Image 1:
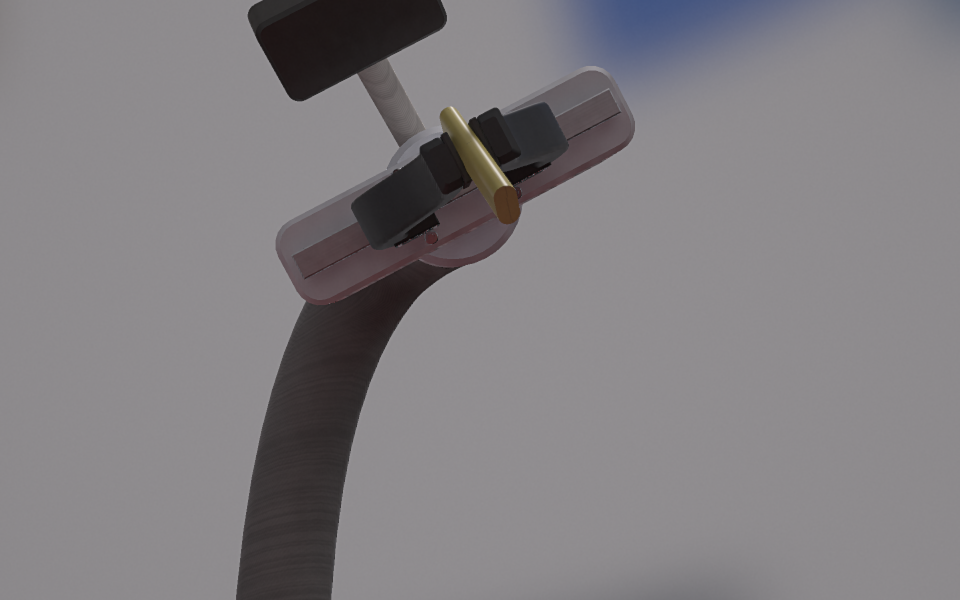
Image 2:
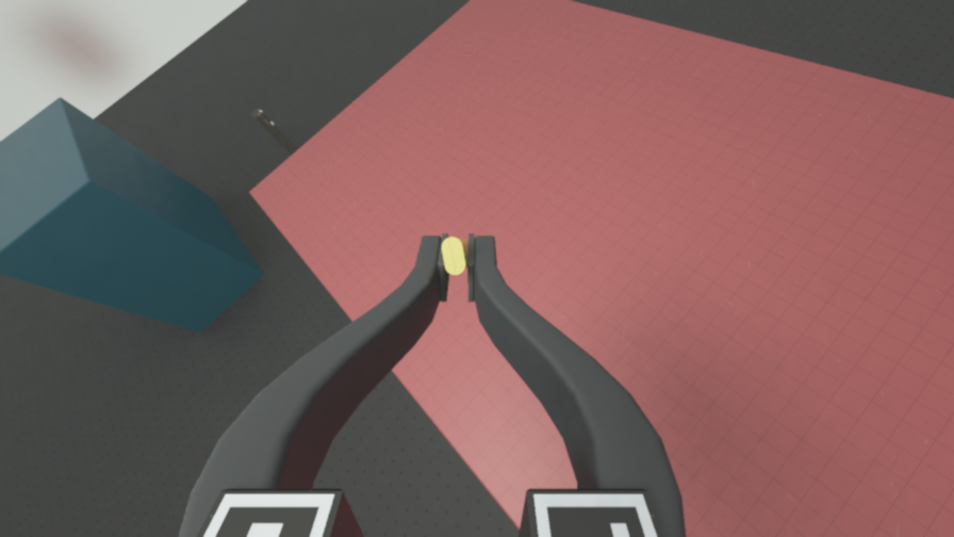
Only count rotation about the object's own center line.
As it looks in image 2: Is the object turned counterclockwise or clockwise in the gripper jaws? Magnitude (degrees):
10° counterclockwise

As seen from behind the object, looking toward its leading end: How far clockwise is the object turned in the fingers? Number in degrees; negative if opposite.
-10

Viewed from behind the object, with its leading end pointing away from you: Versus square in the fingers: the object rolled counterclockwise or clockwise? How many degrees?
10° counterclockwise

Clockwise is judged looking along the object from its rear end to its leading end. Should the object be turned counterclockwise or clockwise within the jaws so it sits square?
clockwise
